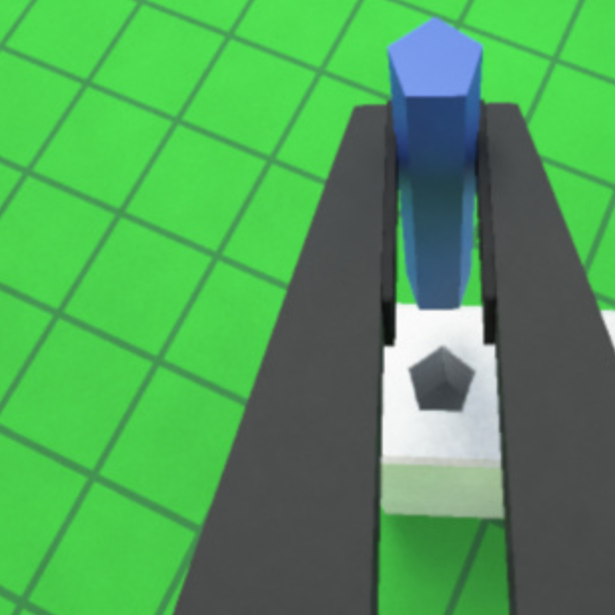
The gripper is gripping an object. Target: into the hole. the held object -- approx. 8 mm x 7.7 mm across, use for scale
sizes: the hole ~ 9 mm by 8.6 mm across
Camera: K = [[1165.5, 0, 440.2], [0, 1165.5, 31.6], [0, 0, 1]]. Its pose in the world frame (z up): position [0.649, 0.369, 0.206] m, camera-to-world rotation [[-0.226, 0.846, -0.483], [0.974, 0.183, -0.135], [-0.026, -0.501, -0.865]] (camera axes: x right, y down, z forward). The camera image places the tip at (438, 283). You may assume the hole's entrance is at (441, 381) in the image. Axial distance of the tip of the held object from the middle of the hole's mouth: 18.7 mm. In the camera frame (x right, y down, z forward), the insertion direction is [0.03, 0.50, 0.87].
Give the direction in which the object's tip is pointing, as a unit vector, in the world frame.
[0.03, -0.02, -1.00]

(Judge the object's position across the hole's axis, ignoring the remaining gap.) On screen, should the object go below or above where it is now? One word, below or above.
below

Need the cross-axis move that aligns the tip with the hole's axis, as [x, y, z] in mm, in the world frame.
[7.3, 1.5, 0.0]

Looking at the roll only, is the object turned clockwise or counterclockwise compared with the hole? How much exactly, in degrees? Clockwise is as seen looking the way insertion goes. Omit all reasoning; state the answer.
3 degrees counterclockwise

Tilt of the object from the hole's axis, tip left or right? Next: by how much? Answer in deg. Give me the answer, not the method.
1 degree left

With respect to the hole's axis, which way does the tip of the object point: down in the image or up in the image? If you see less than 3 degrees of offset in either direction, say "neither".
neither

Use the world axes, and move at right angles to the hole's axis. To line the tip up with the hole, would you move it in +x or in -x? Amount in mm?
7.3 mm +x

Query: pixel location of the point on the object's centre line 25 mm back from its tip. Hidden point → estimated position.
(437, 202)

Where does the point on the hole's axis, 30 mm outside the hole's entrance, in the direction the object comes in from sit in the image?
(434, 316)

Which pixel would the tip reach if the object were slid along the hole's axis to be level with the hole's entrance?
(442, 325)

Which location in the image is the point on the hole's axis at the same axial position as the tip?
(437, 343)
